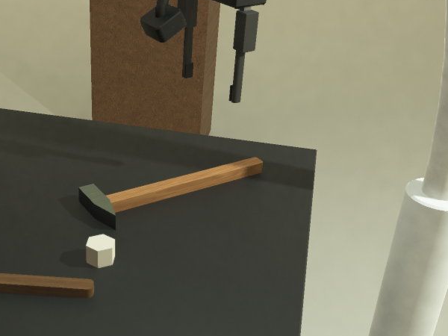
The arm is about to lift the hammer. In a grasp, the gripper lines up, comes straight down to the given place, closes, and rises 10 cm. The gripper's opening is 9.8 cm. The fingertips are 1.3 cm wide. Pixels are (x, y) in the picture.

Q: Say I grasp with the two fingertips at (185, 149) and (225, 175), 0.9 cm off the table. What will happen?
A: A finger hits the hammer on the way in.
